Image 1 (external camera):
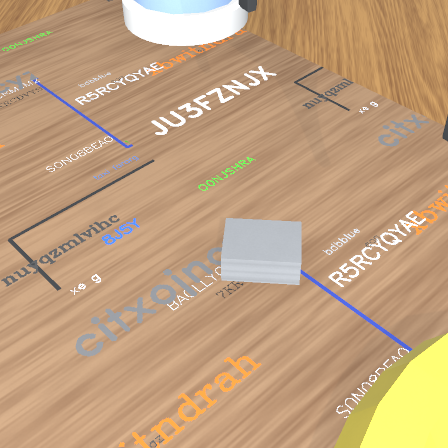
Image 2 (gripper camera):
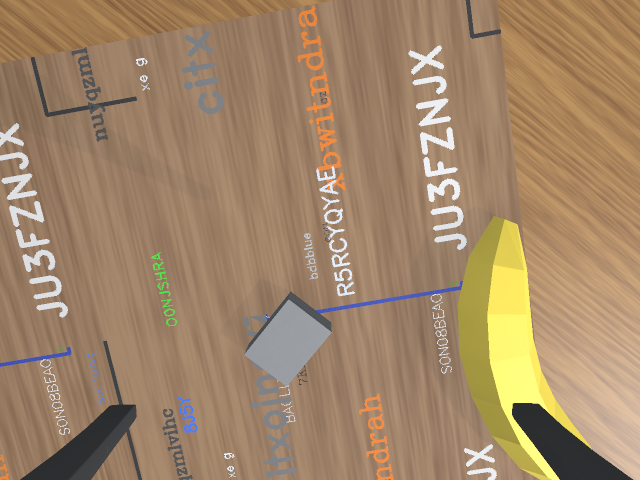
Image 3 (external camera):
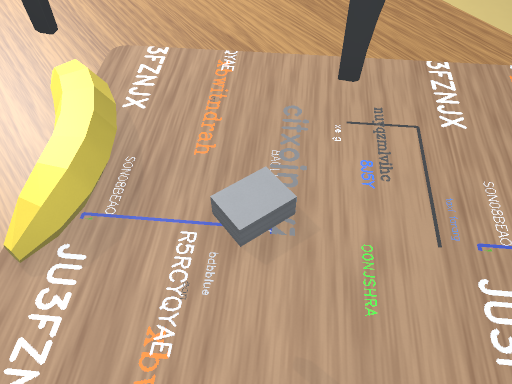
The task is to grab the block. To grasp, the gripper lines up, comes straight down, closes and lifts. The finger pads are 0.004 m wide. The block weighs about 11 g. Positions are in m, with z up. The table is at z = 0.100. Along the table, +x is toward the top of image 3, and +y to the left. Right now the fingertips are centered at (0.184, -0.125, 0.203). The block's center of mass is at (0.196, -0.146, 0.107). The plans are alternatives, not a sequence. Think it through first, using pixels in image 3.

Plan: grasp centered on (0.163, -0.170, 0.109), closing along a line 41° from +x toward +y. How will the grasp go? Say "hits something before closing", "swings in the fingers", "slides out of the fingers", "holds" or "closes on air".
Open fingertips: (238, 195) and (393, 338)
Their height above the table: 0.009 m
Way in: a finger hits the block at (240, 187).
Answer: hits something before closing

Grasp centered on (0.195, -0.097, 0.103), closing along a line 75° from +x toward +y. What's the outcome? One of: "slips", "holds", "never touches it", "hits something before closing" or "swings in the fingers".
Open fingertips: (72, 193) and (252, 233)
Their height above the table: 0.003 m
Way in: a finger hits the banana at (57, 156).
Answer: hits something before closing

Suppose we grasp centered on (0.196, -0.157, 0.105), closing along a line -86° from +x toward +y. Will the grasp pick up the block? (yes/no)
Open fingertips: (178, 213) and (372, 202)
Their height above the table: 0.005 m
Way in: clear.
The fingers overlap it by 0.009 m from their tips.
Width at the pads: 0.040 m
Once gripped, the pads press on it about 15° from head-on.
Weight: about 11 g
Center of mass: (253, 205), 0.001 m horizontally from the middle of where it's gripped
The pads can hold that.
Answer: yes

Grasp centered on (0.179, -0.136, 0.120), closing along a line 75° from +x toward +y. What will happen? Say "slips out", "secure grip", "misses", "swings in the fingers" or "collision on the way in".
Open fingertips: (133, 194) and (338, 238)
Their height above the table: 0.020 m
Way in: clear.
Between the pads: nothing. They close 0.006 m short of it.
Answer: misses

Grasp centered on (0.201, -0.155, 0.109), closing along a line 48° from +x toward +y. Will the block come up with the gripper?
Open fingertips: (204, 149) and (352, 250)
Their height above the table: 0.009 m
Way in: clear.
The fingers overlap it by 0.006 m from their tips.
Width at the pads: 0.026 m
Once gripped, the pads press on it about 10° from head-on.
Weight: about 11 g
Center of mass: (253, 205), 0.011 m horizontally from the middle of where it's gripped
The pads can hold that.
Answer: Yes.

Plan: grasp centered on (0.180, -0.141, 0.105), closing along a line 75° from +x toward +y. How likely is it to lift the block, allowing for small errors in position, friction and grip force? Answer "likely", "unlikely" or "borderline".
Open fingertips: (149, 212) and (345, 256)
Their height above the table: 0.005 m
Way in: clear.
The fingers overlap it by 0.009 m from their tips.
They meet a corner or a slope.
That's too steep for friction to hold.
Answer: unlikely
